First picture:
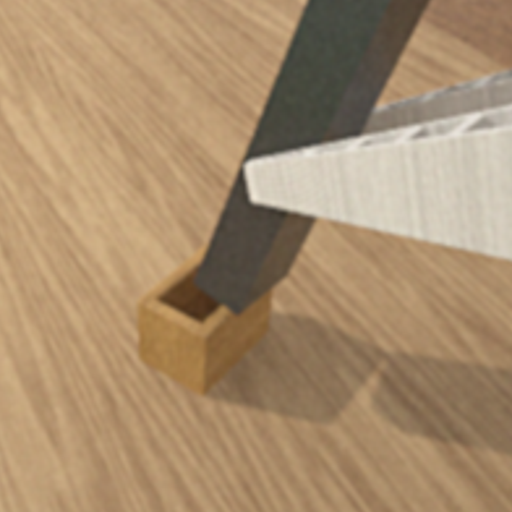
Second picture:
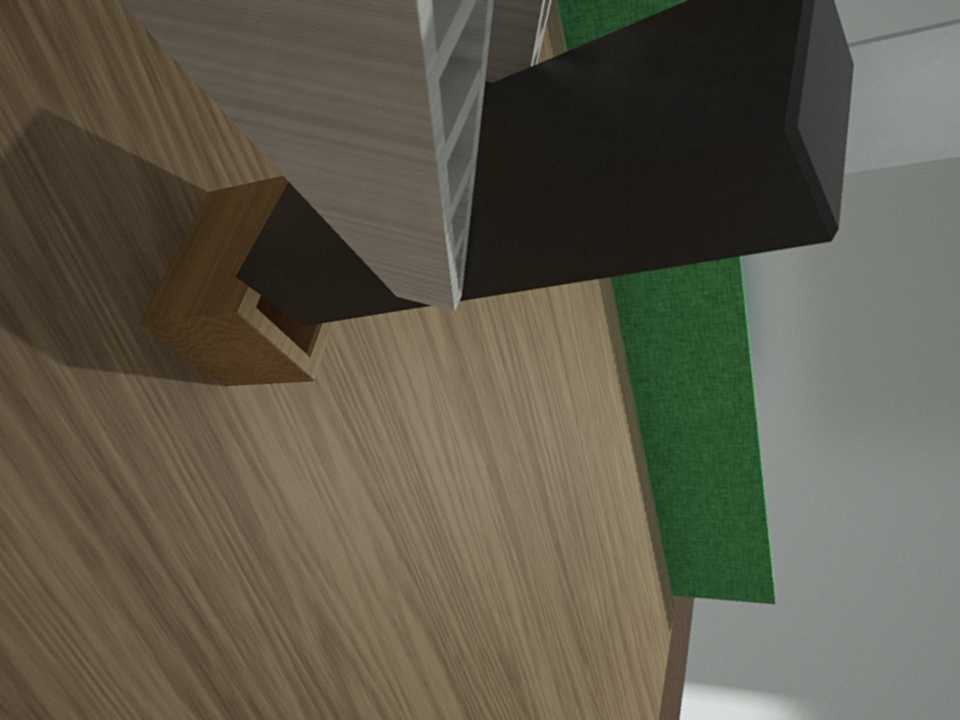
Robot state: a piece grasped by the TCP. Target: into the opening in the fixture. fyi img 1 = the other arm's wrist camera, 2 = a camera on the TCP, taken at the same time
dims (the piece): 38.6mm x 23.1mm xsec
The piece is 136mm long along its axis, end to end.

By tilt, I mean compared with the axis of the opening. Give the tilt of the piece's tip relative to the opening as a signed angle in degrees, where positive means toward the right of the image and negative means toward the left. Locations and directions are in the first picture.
-16°
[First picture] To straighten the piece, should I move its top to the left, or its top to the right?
Top to the left
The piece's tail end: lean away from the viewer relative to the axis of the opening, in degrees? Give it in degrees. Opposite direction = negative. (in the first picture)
-1
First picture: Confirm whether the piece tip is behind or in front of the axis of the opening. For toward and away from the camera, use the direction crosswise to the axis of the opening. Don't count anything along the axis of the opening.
In front
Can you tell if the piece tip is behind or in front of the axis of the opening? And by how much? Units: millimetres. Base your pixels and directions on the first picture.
In front, 6 mm
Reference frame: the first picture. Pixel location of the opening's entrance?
(207, 286)
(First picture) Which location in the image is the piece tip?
(240, 281)
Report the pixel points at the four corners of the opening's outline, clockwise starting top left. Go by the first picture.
(156, 298), (211, 253), (255, 273), (202, 322)
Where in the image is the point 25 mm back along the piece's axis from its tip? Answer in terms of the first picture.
(261, 236)
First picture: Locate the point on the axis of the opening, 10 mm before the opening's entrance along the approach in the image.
(207, 268)
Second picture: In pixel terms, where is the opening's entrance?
(306, 277)
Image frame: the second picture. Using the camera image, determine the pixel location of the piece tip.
(298, 246)
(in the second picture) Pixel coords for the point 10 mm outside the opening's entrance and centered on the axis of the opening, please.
(333, 273)
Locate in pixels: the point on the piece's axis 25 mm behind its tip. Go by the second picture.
(355, 229)
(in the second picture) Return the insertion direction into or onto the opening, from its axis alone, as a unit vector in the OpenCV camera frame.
[-0.91, 0.06, 0.42]
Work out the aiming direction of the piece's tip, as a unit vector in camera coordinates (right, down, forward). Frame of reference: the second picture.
[-0.76, 0.07, 0.65]
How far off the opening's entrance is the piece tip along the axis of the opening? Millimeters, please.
9 mm
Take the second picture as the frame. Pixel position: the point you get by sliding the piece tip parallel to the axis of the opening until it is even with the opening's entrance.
(272, 250)
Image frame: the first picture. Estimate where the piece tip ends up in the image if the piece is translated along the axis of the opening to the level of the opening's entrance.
(239, 297)
